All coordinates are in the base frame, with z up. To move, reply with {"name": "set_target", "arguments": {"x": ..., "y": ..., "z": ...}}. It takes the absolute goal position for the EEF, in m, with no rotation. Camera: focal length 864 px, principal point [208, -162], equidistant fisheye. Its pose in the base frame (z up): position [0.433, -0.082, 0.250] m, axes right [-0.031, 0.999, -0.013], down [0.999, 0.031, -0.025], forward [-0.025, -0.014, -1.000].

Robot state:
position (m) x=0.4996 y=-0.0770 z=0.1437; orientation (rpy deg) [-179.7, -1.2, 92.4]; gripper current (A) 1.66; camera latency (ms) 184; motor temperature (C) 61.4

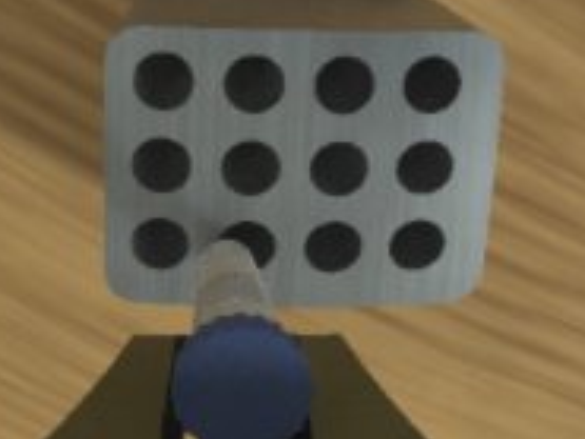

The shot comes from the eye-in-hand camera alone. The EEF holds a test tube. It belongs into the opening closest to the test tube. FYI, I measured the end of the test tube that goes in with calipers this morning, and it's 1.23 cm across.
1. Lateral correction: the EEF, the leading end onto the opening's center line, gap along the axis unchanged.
{"name": "set_target", "arguments": {"x": 0.4974, "y": -0.0724, "z": 0.1437}}
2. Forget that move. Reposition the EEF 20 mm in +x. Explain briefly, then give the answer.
Now at x=0.4996 y=-0.0770 z=0.1437
Move by x=0.0200 y=0.0000 z=0.0000
x: 0.4996 + 0.0200 = 0.5196
y: -0.0770 + 0.0000 = -0.0770
z: 0.1437 + 0.0000 = 0.1437
Answer: {"name": "set_target", "arguments": {"x": 0.5196, "y": -0.0770, "z": 0.1437}}
